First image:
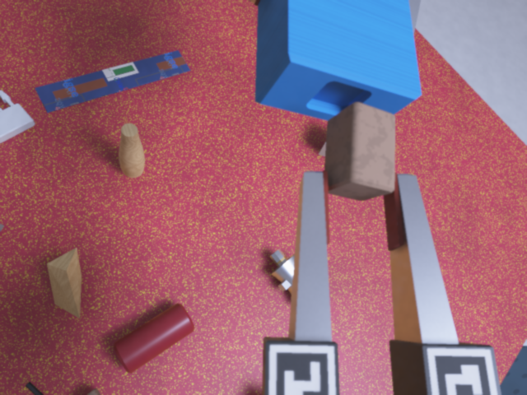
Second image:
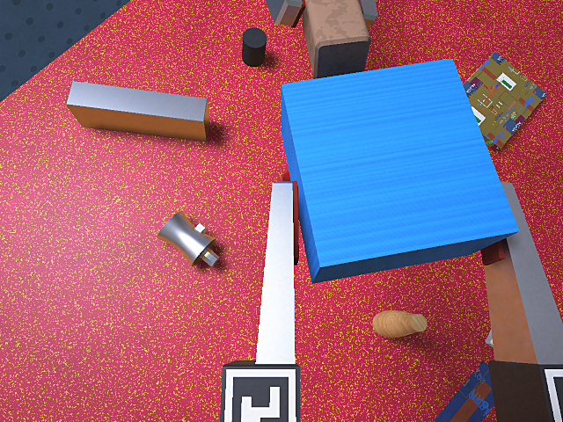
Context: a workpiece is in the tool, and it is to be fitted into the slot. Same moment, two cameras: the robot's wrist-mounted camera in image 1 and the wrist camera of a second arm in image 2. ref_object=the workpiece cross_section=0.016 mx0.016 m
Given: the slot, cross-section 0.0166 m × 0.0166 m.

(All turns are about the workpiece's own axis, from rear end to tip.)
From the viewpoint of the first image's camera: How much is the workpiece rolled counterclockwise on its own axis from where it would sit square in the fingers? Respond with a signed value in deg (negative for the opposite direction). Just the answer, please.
-21.8
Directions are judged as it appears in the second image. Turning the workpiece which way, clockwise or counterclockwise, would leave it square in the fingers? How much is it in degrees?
21.8° clockwise
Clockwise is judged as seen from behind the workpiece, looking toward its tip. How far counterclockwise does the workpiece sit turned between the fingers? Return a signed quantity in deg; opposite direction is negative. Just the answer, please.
-21.8
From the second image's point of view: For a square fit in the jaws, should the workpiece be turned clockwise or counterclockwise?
Clockwise
